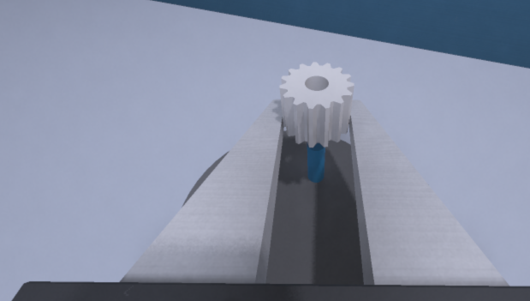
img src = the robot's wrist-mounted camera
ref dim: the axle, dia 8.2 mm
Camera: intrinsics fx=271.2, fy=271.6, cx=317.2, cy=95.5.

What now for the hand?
It's lined up and straight, so push it straight on.
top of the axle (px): (316,143)
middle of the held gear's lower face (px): (316,121)
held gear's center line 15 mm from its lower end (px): (316,93)
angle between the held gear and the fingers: 90°
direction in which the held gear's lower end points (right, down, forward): [-0.01, 0.75, 0.66]
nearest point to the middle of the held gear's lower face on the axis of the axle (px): (316,121)
